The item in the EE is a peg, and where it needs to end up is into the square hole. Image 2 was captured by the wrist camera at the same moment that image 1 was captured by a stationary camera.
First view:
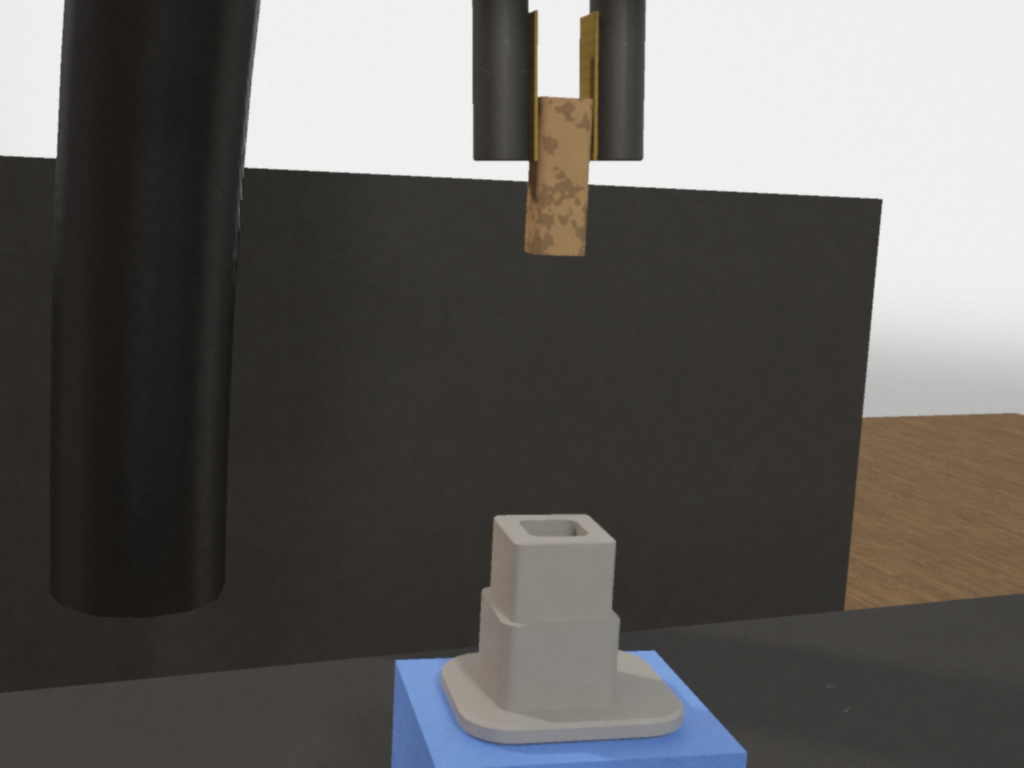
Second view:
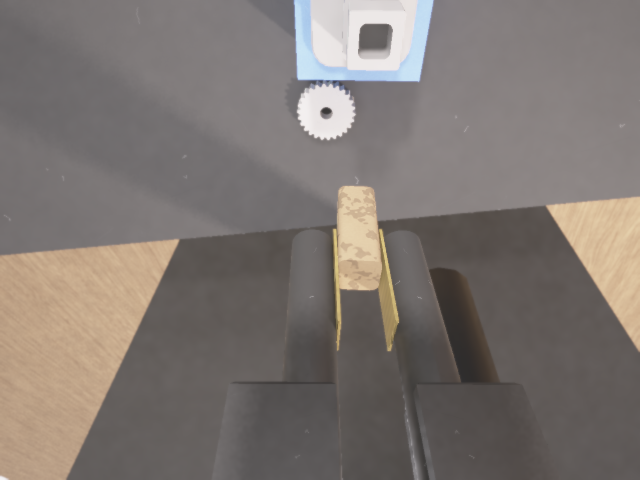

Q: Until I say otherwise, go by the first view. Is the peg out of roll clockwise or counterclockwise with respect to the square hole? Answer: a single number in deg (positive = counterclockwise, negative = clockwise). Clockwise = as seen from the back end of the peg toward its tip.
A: -1
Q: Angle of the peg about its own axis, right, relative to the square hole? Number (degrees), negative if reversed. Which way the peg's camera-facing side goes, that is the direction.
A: -1
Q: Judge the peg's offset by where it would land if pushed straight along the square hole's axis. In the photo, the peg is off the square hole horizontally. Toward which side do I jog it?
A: The right side
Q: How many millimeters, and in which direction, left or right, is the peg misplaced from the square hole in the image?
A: 3.5 mm, left
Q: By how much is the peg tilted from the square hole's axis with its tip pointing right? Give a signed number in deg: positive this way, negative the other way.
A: 0
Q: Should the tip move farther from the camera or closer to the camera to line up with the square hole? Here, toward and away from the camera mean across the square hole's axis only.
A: closer
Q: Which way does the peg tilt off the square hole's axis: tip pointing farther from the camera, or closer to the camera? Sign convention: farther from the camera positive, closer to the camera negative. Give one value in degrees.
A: 0
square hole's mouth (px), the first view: (553, 527)
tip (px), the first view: (554, 253)
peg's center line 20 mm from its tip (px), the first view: (558, 173)
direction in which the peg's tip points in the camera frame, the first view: [-0.05, 0.99, 0.16]
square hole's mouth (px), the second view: (375, 42)
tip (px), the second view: (355, 200)
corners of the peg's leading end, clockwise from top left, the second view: (338, 185), (375, 187), (371, 215), (337, 213)
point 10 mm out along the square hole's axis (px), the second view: (376, 49)
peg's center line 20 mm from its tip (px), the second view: (356, 235)
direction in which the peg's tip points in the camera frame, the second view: [0.04, -0.68, 0.73]
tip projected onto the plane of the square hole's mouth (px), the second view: (352, 128)
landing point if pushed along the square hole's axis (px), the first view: (541, 485)
